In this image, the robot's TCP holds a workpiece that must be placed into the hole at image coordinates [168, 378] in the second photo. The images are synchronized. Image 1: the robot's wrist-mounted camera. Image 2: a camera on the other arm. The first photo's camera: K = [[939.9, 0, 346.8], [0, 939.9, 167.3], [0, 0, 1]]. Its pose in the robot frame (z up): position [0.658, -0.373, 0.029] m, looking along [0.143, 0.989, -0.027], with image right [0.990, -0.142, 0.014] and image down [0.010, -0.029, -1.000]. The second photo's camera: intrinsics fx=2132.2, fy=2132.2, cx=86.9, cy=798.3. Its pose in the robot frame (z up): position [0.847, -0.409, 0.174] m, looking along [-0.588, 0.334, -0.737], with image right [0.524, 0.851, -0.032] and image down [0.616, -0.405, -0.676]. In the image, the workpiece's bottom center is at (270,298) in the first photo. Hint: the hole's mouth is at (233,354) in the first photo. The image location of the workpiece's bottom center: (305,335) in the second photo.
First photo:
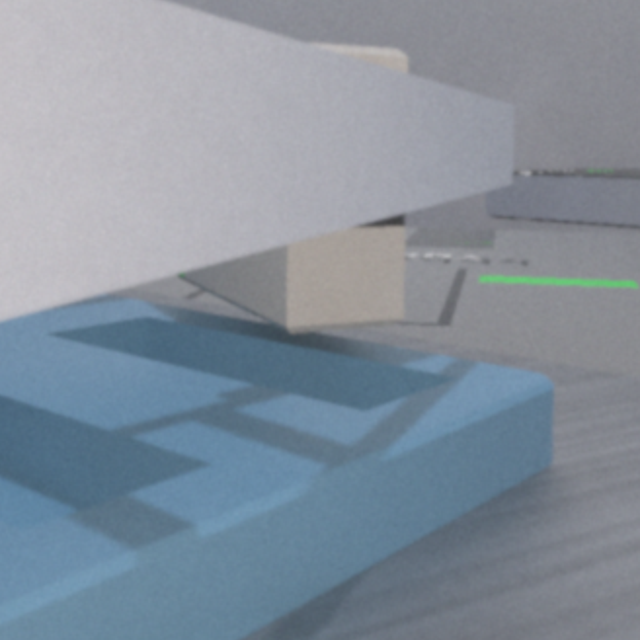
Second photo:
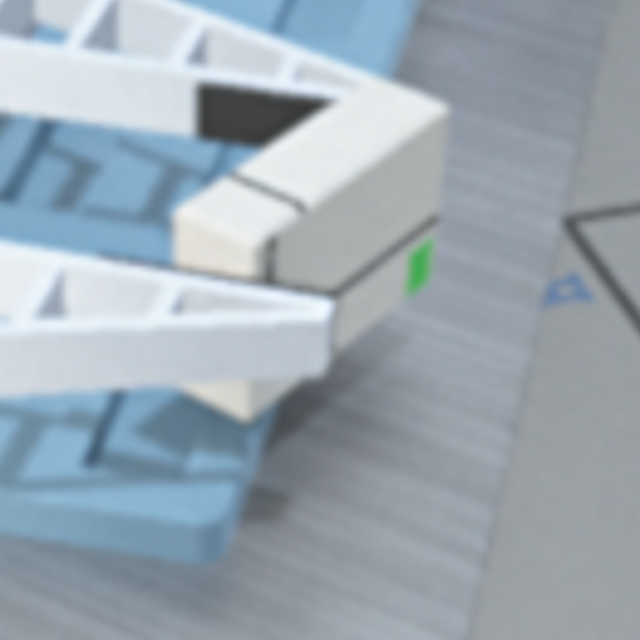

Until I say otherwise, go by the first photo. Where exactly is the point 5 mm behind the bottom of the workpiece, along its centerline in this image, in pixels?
(271,252)
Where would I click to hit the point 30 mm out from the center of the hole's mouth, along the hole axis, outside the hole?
(237,19)
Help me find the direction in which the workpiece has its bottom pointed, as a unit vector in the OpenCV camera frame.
[-0.02, 1.00, 0.02]
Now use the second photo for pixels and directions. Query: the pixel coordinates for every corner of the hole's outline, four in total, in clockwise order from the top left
(158,284), (251,296), (179,482), (78,467)
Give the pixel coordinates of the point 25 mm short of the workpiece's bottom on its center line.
(315,160)
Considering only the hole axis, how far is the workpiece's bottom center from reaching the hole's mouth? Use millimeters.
2.0 mm
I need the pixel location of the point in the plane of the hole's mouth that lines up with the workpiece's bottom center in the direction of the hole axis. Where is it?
(304,348)
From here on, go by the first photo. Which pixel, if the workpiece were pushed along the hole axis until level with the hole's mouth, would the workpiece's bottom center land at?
(270,316)
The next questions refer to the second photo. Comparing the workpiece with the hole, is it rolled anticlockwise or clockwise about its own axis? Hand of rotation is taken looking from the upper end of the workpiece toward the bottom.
Clockwise
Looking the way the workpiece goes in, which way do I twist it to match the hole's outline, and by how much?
Counterclockwise, 26°
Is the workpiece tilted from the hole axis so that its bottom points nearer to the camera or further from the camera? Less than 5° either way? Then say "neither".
neither
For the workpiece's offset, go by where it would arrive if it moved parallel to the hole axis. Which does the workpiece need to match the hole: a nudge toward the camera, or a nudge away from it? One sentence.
It needs a nudge toward the camera.
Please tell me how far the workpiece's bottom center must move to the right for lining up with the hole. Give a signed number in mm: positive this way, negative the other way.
-17.3
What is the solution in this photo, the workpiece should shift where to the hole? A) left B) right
A
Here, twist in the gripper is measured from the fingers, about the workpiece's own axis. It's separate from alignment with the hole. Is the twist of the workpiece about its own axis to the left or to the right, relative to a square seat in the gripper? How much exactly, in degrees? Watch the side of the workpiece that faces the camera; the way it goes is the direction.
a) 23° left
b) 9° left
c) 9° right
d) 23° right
a
